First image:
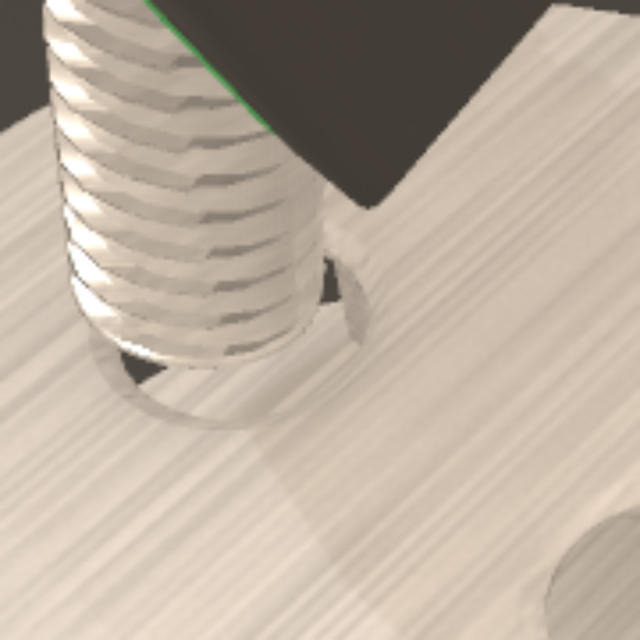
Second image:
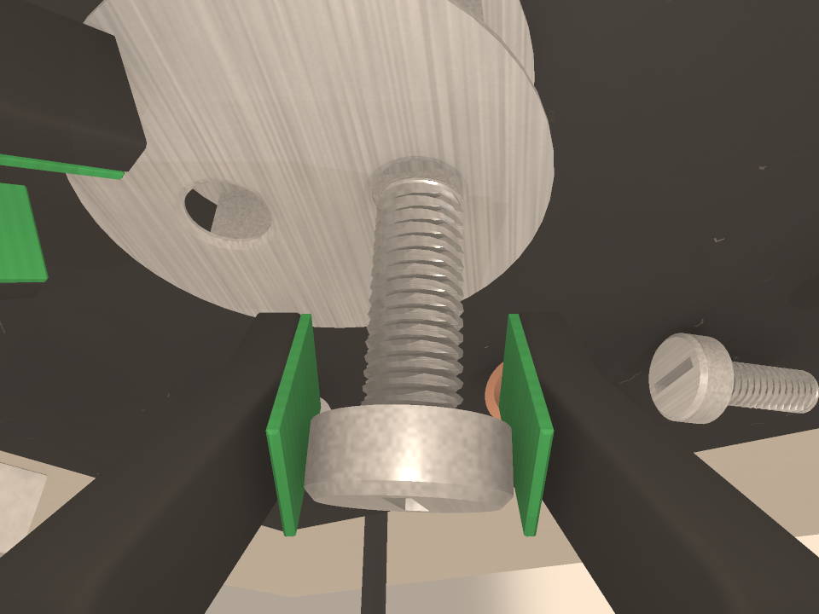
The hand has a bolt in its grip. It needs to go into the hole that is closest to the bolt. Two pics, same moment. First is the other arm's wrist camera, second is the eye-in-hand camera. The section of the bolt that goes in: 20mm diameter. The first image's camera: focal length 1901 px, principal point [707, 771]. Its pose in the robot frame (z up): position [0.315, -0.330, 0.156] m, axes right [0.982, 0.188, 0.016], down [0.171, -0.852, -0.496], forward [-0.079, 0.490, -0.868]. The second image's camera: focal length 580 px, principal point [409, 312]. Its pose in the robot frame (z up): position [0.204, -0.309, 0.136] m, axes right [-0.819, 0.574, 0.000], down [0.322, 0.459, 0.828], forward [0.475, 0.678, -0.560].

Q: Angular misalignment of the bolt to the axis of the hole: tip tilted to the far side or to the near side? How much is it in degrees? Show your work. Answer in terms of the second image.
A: Tip at [420, 201]
50 mm back along its center line: [411, 421]
If it were straight, that would be at [423, 404]
The difference has a component of 21.8 px to the far side
At about 2.26 px/mm, that's 21.8 / 2.26 = 9.6 mm
Its rear end leans asin(9.6 / 50) = 11° that way, so its tip points to the near side
Final answer: Near side, 11°

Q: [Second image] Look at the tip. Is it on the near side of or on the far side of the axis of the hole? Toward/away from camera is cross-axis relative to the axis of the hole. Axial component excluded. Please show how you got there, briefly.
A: The second image: tip at [420, 201], hole at [415, 197]
The first image: tip at [198, 290], hole at [240, 314]
Let g be the gap along the axis, d the offset away from the second image's camera, and s the offset to the right in the second image
s ≈ 1.0 mm
In the second image it looks 0.9 mm out along the axis: 0.7 g + 0.71 d = 0.9
In the first image it looks -2.7 mm across the axis (right is positive): 0.89 d - 0.45 s = -2.7
Solving: g = 3.8 mm, d = -2.5 mm
Final answer: Near side

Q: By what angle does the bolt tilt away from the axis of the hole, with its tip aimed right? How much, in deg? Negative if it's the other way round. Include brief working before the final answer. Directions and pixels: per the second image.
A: Tip at [420, 201]
50 mm back along its center line: [411, 421]
If it were straight, that would be at [423, 404]
The difference has a component of 12.2 px left
At about 5.42 px/mm, that's 12.2 / 5.42 = 2.3 mm
Its rear end leans asin(2.3 / 50) = 3° that way, so its tip points right
Final answer: 3
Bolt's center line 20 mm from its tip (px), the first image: [189, 73]
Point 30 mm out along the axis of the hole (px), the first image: [154, 5]
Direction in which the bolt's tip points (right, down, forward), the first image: [-0.18, 0.58, 0.80]
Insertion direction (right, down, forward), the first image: [-0.02, 0.50, 0.87]
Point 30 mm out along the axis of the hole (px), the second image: [416, 302]
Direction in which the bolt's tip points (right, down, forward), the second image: [0.04, -0.92, 0.39]
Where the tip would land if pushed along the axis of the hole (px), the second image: [420, 189]
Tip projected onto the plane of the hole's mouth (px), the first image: [208, 324]
